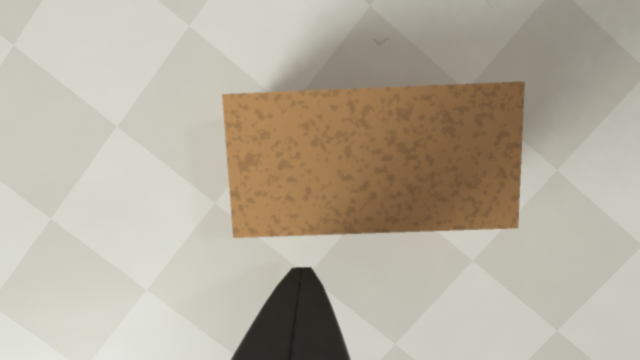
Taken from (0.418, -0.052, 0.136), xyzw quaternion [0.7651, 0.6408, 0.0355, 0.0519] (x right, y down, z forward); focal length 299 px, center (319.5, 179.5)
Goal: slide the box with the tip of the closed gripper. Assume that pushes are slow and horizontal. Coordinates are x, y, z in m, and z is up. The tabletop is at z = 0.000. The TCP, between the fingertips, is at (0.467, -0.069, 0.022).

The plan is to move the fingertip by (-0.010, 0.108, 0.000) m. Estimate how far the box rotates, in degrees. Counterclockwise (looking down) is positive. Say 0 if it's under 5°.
0
